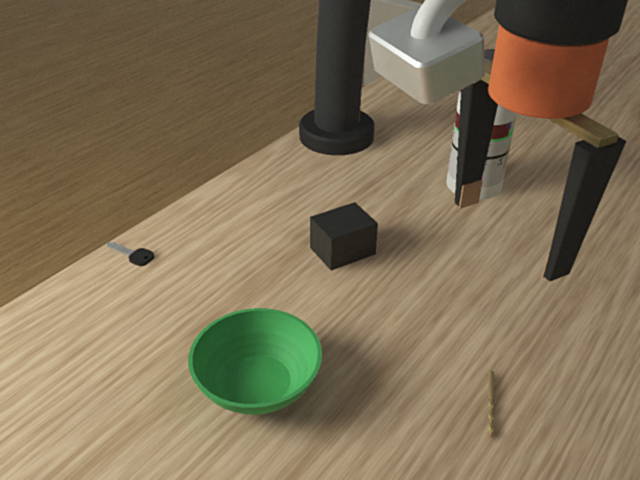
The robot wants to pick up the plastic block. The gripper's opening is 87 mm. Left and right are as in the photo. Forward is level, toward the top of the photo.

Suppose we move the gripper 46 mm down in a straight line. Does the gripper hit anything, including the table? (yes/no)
no
